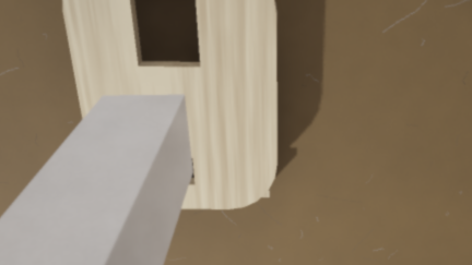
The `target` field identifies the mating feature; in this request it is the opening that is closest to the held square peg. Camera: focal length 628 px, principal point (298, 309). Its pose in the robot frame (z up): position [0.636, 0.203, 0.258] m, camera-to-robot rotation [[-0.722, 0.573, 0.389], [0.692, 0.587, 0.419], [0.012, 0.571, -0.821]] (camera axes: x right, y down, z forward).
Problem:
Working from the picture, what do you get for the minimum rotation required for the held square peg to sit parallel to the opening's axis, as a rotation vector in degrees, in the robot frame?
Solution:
[0, 0, 0]
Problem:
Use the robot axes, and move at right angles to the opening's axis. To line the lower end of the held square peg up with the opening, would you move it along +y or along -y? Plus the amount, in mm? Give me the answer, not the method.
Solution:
11.1 mm -y
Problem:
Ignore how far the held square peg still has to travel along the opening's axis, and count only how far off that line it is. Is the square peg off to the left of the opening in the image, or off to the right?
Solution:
It's off to the right.
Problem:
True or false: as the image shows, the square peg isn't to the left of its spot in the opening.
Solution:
True
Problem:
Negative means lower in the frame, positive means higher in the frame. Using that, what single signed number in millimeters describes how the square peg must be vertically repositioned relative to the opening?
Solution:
+7.6 mm
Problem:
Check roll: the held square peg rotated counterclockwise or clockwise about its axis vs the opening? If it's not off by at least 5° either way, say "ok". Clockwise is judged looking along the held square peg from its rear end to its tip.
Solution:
ok
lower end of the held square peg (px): (149, 134)
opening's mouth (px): (166, 33)
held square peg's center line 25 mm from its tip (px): (128, 174)
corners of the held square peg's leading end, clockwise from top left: (102, 95), (184, 94), (193, 171), (116, 172)
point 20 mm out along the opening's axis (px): (156, 46)
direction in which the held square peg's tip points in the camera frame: [-0.01, -0.57, 0.82]
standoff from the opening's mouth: 81.8 mm
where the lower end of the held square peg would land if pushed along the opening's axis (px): (191, 56)
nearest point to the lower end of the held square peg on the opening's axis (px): (111, 104)
